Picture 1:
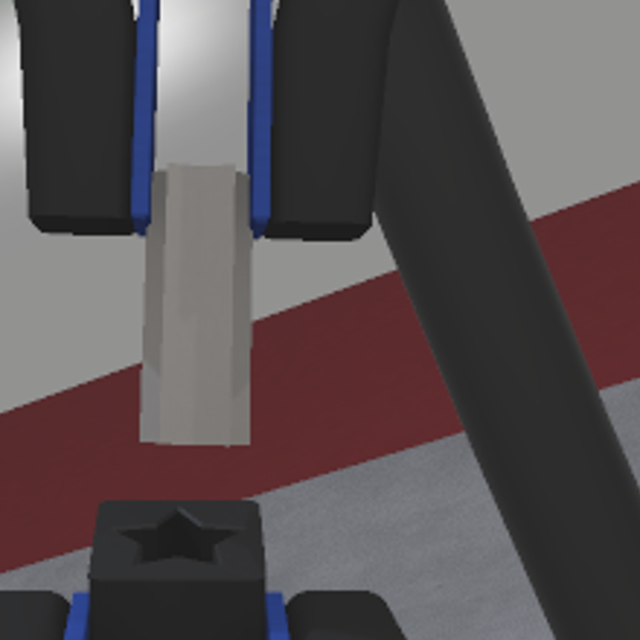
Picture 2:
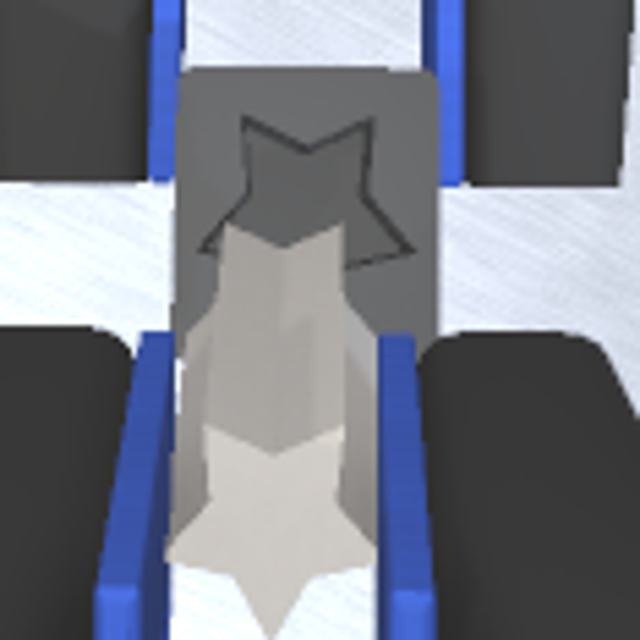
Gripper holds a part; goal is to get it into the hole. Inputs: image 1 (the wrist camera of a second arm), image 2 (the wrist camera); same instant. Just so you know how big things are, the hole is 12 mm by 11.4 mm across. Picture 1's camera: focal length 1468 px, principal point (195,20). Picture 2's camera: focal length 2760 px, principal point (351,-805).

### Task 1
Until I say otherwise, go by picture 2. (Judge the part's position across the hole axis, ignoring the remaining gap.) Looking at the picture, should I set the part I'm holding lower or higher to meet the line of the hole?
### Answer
higher
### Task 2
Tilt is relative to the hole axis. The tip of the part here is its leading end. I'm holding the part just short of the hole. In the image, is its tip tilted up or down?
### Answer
Up
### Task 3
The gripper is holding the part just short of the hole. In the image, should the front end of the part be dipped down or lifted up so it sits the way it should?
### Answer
down
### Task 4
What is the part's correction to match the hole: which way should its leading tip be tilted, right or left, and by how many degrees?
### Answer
Left, 2 degrees
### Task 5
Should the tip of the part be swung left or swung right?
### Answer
It should be swung left.
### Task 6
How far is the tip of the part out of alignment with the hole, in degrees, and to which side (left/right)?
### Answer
2 degrees, right
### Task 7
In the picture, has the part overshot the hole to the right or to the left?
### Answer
It has overshot to the left.
